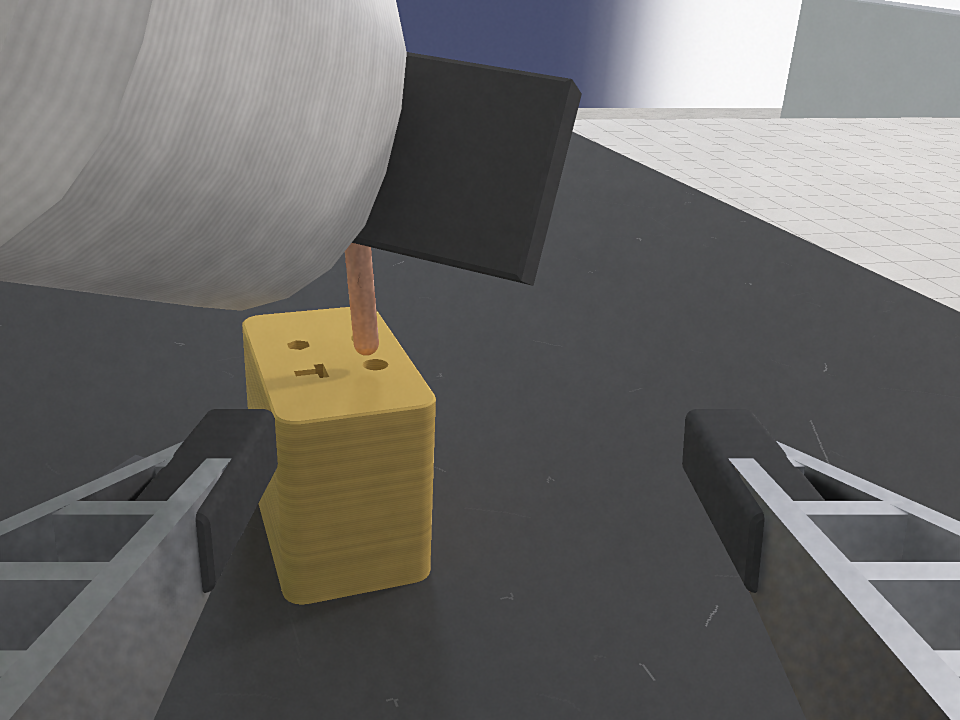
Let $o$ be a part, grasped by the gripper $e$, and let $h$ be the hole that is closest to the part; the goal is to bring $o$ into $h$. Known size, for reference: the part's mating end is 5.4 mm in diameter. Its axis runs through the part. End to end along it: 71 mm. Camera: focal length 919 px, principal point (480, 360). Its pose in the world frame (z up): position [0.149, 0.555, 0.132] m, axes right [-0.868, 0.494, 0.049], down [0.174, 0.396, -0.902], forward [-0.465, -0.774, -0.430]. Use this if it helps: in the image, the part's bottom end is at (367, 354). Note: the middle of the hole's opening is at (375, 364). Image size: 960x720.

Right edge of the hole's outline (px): (388, 364)
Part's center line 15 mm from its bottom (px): (361, 287)
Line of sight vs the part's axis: 69°
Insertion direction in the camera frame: [-0.05, 0.90, 0.43]
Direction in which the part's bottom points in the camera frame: [0.04, 0.93, 0.37]
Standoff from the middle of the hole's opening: 3.2 mm
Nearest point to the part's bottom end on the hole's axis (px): (375, 351)
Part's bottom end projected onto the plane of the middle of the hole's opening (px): (367, 368)
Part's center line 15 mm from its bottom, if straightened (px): (367, 288)
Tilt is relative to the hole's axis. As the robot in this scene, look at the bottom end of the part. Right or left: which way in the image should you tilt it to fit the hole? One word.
left
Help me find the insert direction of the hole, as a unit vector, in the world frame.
[0.00, 0.00, -1.00]
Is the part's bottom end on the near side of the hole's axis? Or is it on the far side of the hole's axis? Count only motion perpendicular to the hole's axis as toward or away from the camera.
Near side
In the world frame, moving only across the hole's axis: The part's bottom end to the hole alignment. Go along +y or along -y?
-y
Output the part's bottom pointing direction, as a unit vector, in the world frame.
[-0.04, 0.10, -0.99]
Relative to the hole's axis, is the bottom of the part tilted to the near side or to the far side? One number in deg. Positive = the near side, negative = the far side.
4
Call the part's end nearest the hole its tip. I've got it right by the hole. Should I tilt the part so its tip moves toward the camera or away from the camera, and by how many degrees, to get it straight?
Tip away from the camera, 4°
